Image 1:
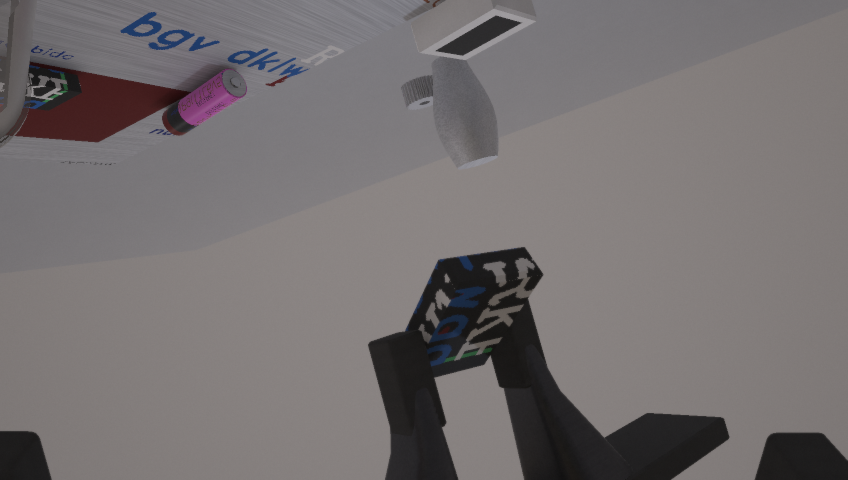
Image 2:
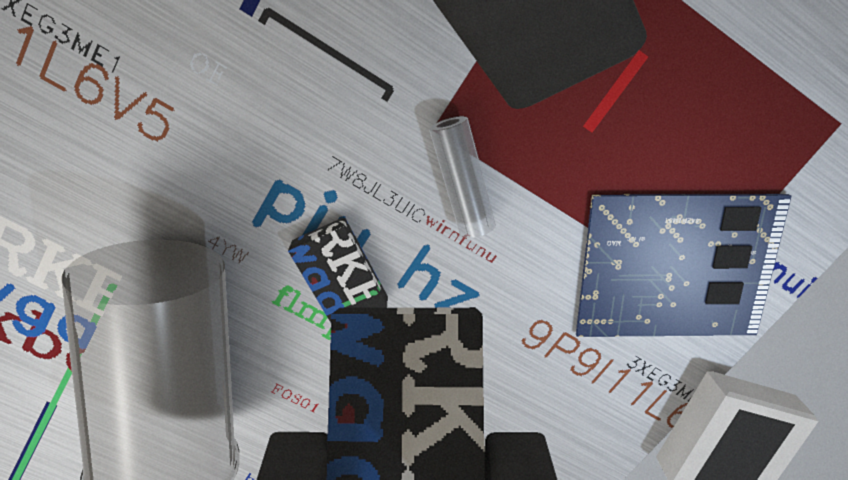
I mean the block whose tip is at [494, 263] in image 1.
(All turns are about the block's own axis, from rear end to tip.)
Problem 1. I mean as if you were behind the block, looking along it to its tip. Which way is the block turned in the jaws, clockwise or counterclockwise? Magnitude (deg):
7° counterclockwise

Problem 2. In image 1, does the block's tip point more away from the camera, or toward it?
toward

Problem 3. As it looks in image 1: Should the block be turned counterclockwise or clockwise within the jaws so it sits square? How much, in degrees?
7° counterclockwise
